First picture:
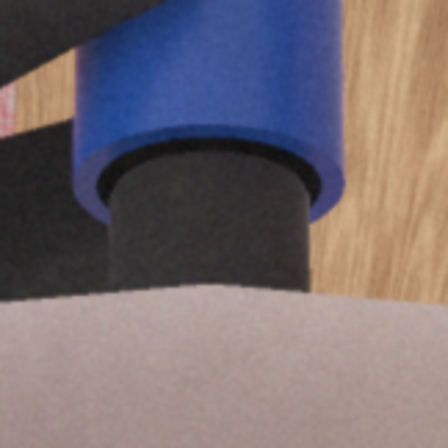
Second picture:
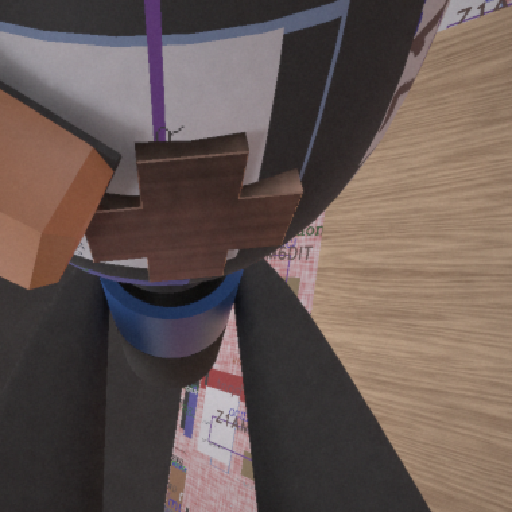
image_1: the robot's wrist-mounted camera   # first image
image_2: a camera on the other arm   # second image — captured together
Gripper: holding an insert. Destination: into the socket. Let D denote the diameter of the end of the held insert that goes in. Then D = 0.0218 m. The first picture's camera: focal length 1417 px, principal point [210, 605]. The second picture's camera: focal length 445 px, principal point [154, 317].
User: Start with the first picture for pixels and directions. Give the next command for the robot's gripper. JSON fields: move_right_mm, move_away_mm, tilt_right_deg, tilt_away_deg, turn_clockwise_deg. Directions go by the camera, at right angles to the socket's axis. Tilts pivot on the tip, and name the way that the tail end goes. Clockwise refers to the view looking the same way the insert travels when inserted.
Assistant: {"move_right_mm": 0.0, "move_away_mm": 0.8, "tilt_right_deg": 0, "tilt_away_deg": 0, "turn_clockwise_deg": 0}
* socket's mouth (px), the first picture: [209, 189]
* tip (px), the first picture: [209, 195]
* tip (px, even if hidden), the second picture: [166, 246]
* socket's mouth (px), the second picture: [170, 250]
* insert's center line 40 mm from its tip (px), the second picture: [160, 58]
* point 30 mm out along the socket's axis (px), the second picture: [168, 134]
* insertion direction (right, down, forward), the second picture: [0.04, 0.39, 0.92]
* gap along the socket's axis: 1.0 mm
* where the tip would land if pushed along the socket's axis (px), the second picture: [166, 248]
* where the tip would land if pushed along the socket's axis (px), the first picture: [209, 186]

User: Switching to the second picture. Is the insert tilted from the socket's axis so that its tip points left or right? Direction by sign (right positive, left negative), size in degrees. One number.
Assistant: 0
